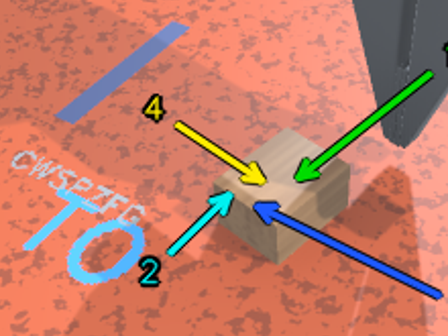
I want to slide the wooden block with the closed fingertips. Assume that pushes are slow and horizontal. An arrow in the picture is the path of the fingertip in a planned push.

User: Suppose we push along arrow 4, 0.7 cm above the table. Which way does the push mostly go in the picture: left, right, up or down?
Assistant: right

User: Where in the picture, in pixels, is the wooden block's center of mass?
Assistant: [282, 194]

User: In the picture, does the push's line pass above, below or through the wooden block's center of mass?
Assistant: Through it

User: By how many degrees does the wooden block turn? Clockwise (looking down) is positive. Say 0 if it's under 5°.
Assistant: 0
